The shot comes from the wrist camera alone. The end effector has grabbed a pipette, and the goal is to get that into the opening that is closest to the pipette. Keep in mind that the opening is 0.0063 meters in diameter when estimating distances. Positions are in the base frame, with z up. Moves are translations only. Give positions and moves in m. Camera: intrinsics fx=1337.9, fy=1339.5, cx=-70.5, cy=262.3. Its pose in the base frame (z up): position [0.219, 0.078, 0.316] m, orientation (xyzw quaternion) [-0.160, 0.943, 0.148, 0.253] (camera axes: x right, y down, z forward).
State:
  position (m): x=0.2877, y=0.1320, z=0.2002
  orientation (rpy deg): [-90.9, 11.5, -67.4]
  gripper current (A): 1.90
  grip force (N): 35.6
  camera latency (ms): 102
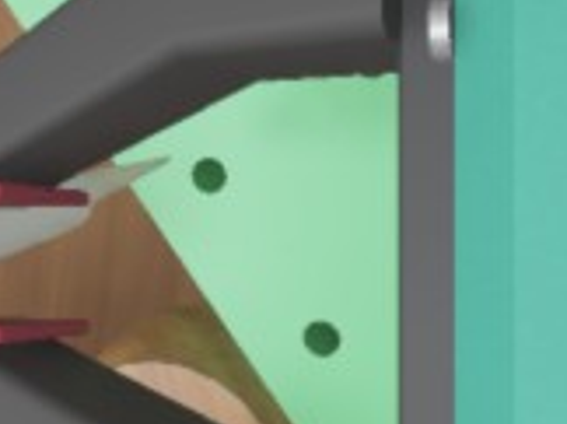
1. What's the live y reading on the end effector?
0.1320 m

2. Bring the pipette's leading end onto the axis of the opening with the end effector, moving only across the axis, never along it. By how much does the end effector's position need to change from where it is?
x=-0.0025, y=0.0044, z=0.0000

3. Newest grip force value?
35.6 N
